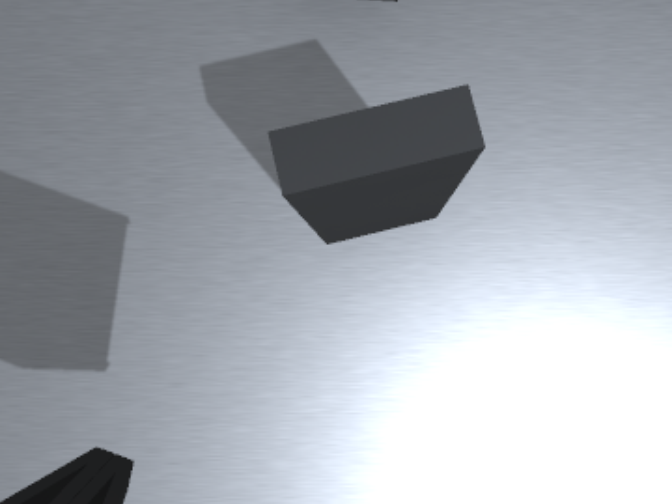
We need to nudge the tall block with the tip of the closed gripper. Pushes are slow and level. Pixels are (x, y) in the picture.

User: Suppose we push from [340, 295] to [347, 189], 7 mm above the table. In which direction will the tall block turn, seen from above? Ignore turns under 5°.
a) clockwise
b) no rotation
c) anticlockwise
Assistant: a
